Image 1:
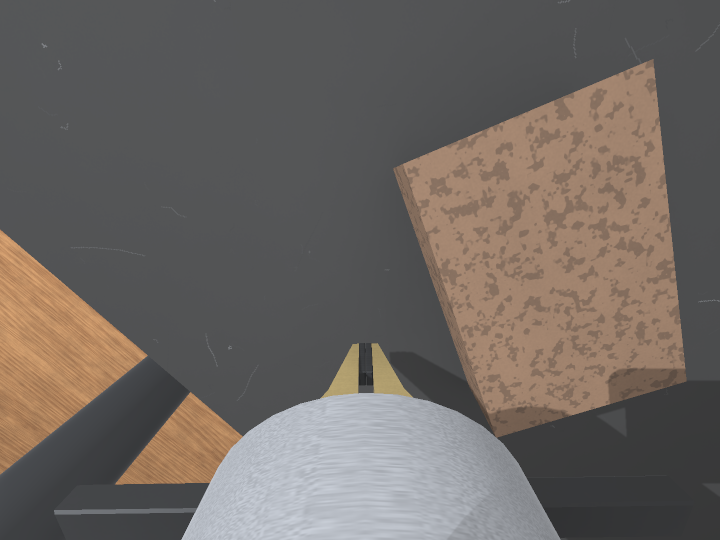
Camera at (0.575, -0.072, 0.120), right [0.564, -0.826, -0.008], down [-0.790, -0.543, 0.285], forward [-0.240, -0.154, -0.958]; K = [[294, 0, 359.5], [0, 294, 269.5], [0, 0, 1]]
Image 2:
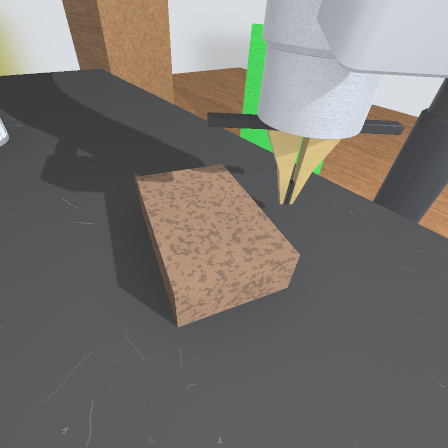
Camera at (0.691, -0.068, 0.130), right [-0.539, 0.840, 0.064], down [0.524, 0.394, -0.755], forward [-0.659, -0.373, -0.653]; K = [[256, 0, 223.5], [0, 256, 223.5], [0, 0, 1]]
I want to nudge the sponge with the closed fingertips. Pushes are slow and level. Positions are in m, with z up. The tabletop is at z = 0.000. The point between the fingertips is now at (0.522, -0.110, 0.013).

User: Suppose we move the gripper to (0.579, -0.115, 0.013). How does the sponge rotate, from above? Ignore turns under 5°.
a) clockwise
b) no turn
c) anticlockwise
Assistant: a

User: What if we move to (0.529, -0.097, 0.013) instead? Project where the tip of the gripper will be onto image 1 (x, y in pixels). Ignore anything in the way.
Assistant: (349, 318)

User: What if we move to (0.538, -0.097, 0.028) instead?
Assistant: (361, 318)

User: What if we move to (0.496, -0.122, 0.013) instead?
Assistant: (354, 405)

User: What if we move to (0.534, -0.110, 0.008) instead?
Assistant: (382, 320)

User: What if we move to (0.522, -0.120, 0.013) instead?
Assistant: (384, 360)

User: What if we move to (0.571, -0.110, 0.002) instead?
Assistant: (434, 245)
